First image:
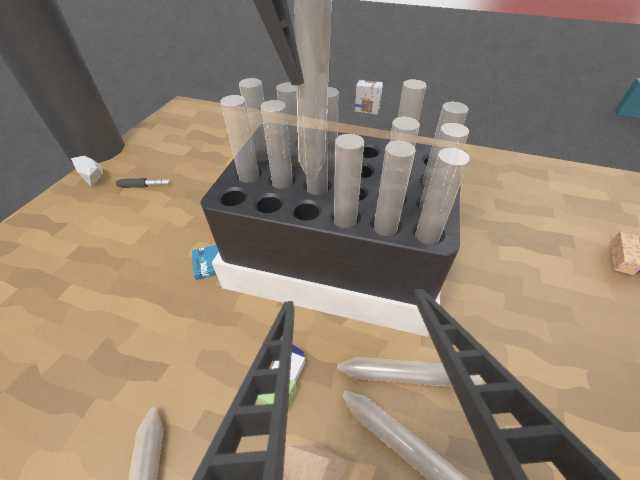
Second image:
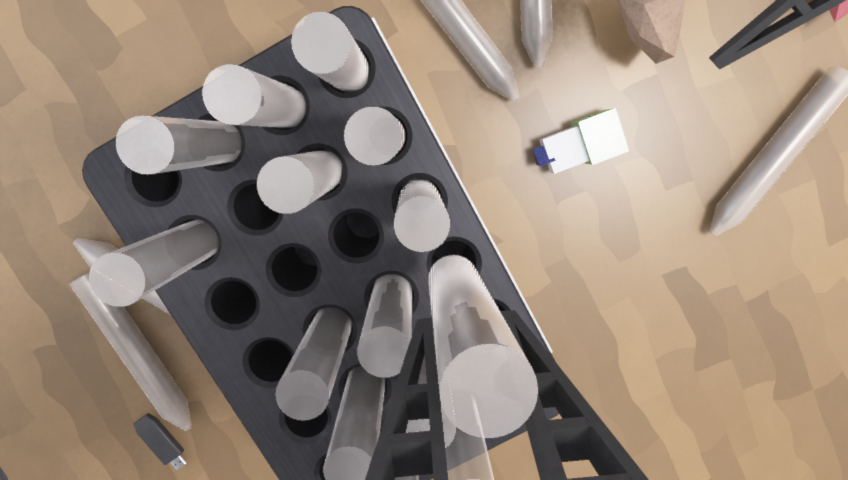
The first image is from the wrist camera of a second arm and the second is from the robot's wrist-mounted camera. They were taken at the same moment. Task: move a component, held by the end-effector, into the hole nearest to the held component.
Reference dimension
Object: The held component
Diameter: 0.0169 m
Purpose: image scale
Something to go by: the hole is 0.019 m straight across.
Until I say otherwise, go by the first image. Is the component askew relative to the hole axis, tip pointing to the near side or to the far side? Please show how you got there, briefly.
Tip at x=311, y=179
50 mm back along its center line: x=312, y=108
If it were straight, that would be at x=308, y=106
The difference has a component of 1.4 px to the near side
At about 0.84 px/mm, that's 1.4 / 0.84 = 1.7 mm
Its tail end leans asin(1.7 / 50) = 2° that way, so its tip points to the far side
Answer: Far side
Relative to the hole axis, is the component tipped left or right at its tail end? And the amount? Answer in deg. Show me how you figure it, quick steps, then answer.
Tip at x=311, y=179
50 mm back along its center line: x=312, y=108
If it were straight, that would be at x=308, y=106
The difference has a component of 3.4 px right
At about 1.78 px/mm, that's 3.4 / 1.78 = 1.9 mm
Its tail end leans asin(1.9 / 50) = 2° that way, so its tip points left
Answer: 2° right
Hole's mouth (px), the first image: x=306, y=209
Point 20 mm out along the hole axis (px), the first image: x=304, y=188
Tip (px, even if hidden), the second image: x=450, y=271
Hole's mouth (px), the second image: x=454, y=263
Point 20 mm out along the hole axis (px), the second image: x=458, y=275
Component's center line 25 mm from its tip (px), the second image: x=455, y=285
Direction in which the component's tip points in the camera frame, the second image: [-0.01, -0.12, 0.99]
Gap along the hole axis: 28.0 mm
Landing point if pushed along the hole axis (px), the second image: x=446, y=255
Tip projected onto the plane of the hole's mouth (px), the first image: x=312, y=209
